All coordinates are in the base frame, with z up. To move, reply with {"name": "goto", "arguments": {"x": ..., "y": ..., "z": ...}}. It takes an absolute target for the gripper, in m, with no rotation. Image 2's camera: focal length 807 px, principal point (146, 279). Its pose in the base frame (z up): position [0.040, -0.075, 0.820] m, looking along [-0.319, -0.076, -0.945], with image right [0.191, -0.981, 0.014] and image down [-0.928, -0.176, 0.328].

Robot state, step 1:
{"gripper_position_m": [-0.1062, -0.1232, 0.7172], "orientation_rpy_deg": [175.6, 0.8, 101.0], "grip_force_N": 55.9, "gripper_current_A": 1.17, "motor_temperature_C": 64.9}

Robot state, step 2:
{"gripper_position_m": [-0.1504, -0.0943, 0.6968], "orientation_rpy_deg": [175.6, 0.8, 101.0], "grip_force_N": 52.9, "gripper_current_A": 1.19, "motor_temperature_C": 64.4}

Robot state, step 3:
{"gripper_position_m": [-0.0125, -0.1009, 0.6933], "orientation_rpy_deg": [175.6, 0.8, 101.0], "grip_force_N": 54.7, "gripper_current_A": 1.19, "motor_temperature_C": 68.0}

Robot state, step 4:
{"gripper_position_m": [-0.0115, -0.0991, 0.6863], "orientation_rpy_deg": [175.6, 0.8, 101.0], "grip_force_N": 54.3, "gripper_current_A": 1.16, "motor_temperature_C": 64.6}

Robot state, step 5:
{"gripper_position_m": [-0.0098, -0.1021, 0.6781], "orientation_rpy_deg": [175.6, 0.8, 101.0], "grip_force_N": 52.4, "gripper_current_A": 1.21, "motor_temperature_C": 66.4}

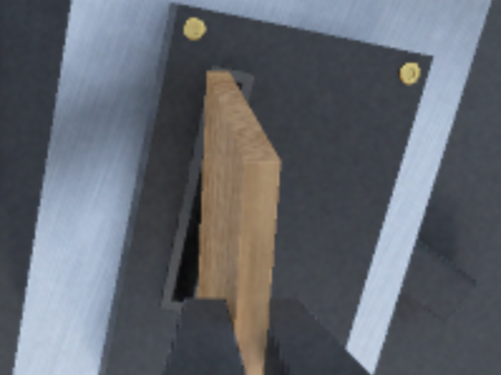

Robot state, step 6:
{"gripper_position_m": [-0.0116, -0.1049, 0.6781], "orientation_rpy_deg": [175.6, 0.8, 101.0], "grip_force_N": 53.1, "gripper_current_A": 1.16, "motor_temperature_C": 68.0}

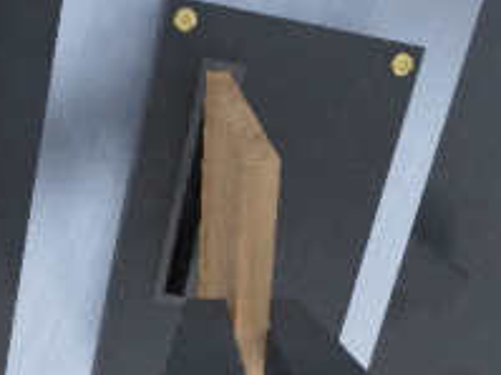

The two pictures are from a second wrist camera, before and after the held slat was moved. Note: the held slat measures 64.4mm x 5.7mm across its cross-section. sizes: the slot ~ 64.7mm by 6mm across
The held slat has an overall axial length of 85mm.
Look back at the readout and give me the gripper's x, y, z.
[-0.0116, -0.1049, 0.6781]
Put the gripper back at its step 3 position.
{"name": "goto", "arguments": {"x": -0.0125, "y": -0.1009, "z": 0.6933}}
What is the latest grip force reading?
53.1 N
